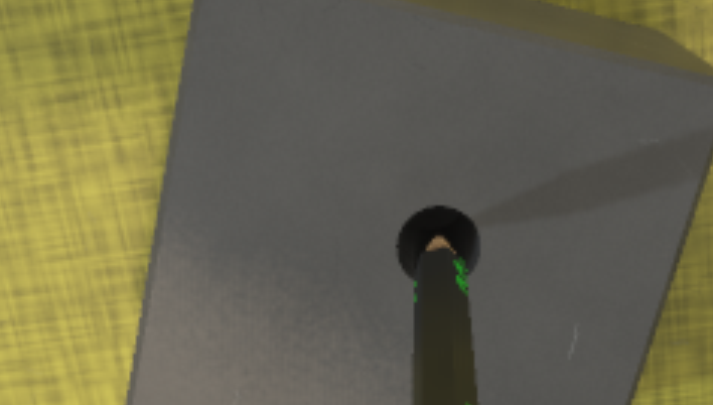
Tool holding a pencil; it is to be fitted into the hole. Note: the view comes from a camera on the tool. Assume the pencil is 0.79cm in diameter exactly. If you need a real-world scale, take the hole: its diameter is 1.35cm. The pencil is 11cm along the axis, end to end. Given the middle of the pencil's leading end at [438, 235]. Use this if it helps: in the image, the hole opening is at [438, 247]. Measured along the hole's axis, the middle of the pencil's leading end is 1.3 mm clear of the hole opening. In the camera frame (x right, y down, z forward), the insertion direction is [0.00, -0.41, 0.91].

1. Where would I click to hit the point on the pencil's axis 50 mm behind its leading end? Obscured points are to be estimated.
[443, 363]

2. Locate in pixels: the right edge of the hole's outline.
[480, 240]

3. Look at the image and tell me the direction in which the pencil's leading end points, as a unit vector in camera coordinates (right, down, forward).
[0.03, -0.46, 0.89]

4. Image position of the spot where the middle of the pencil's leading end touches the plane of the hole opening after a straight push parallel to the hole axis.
[438, 233]

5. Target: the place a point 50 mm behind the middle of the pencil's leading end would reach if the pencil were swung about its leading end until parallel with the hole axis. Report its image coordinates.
[454, 341]

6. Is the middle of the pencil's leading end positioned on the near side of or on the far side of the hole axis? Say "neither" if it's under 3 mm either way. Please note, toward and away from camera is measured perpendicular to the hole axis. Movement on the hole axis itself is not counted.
neither

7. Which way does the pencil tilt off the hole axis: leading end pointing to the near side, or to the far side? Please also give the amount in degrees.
Near side, 3.1 degrees

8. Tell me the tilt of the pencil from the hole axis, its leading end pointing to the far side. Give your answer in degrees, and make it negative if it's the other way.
-3.1
